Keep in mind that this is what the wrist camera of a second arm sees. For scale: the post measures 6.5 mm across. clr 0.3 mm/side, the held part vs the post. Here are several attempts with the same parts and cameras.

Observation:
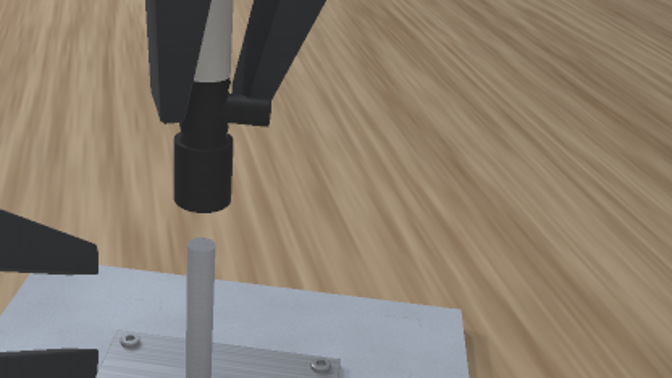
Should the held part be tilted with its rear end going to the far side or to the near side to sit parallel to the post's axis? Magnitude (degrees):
0°
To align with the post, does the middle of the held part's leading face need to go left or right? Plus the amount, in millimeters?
0.0 mm
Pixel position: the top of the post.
(201, 244)
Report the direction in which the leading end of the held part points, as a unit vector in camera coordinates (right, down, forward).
[-0.05, 0.84, 0.54]
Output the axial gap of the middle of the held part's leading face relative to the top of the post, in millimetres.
11.3

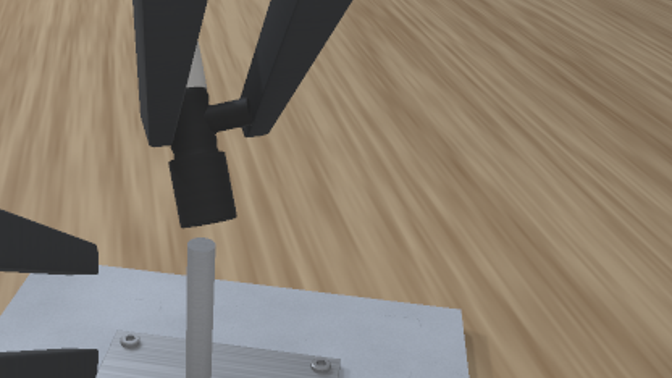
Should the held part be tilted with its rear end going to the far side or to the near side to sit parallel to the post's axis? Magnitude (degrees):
32° to the near side
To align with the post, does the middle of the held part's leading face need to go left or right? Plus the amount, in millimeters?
1.6 mm left
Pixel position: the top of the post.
(201, 244)
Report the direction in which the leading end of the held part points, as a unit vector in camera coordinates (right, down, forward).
[0.18, 0.98, 0.03]
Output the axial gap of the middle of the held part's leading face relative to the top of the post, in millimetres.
8.1

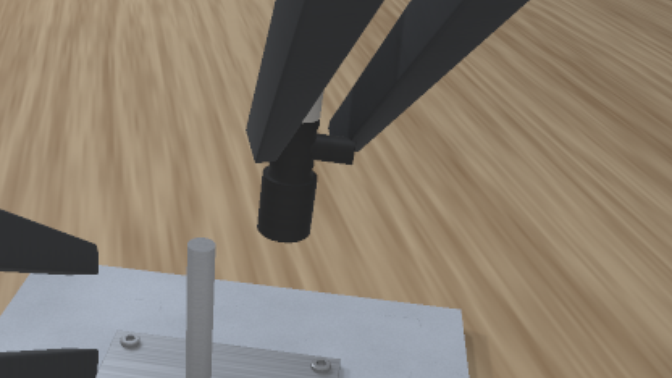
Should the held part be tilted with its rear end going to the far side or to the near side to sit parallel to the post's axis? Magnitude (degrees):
1° to the near side
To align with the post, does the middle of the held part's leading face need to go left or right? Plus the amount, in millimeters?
18.8 mm left
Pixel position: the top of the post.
(201, 244)
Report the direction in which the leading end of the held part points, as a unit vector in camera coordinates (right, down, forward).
[-0.09, 0.85, 0.52]
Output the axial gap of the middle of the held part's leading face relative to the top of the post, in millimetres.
0.4

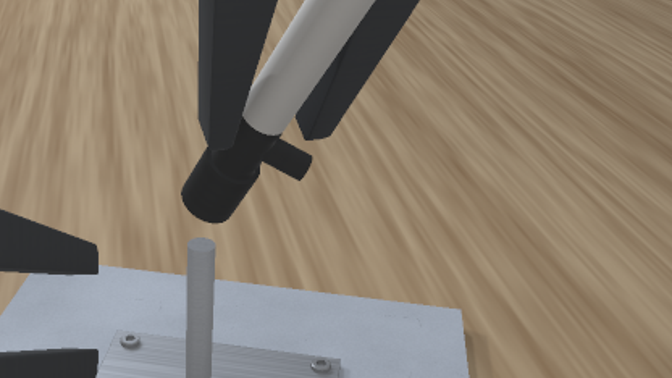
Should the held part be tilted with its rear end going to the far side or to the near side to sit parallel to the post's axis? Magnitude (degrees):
22° to the far side
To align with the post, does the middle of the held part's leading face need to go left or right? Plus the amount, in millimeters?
1.0 mm left
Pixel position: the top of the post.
(201, 244)
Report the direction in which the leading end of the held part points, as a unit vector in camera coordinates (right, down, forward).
[-0.43, 0.53, 0.73]
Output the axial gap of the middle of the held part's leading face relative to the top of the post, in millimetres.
9.7

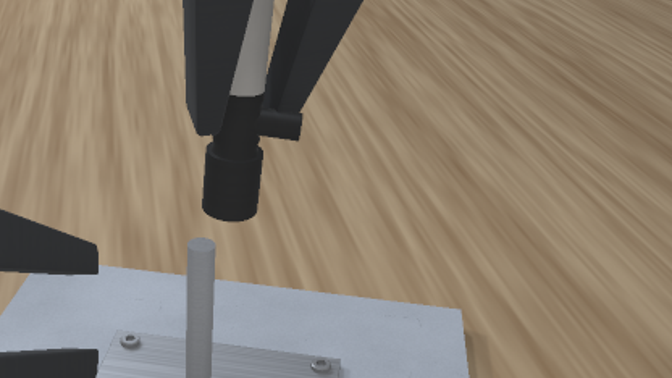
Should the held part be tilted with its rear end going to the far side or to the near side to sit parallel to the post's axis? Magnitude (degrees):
0°
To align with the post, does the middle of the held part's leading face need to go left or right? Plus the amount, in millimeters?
6.1 mm left
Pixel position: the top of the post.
(201, 244)
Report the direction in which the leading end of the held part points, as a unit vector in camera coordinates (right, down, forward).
[-0.09, 0.84, 0.54]
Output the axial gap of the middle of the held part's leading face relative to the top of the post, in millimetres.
7.6

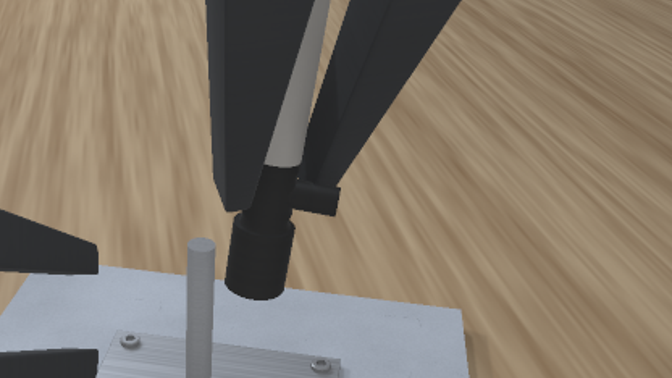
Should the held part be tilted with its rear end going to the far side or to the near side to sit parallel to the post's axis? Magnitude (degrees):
4° to the near side
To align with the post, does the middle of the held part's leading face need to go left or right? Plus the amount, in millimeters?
11.9 mm left
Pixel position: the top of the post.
(201, 244)
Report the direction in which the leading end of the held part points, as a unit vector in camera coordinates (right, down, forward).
[-0.14, 0.87, 0.48]
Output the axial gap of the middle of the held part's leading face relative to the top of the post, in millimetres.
1.3

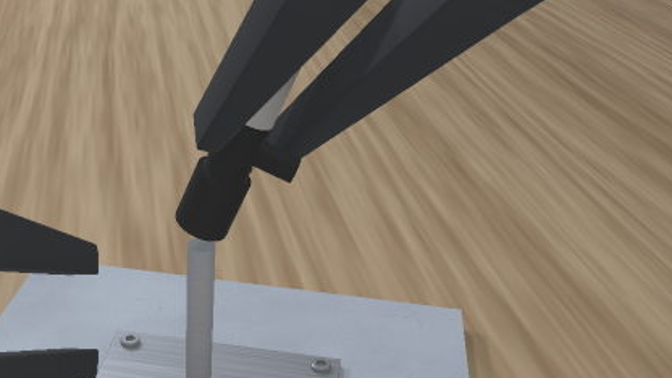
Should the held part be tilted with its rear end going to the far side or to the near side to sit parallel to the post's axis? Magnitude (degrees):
3° to the far side
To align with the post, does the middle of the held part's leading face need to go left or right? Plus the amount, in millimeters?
0.3 mm right
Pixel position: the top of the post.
(201, 244)
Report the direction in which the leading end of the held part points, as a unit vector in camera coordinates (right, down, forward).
[-0.40, 0.75, 0.53]
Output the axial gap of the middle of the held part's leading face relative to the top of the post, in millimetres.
4.4

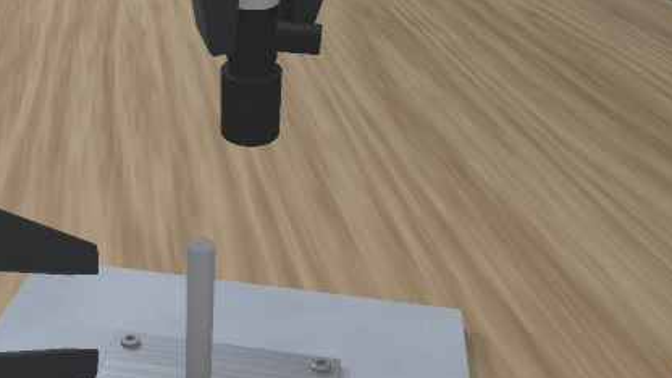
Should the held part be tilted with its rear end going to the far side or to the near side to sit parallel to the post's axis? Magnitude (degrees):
6° to the far side
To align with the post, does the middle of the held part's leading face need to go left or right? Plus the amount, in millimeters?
9.7 mm left
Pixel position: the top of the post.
(201, 244)
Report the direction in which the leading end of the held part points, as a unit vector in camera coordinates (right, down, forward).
[-0.02, 0.78, 0.63]
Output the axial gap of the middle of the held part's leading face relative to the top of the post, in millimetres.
26.4
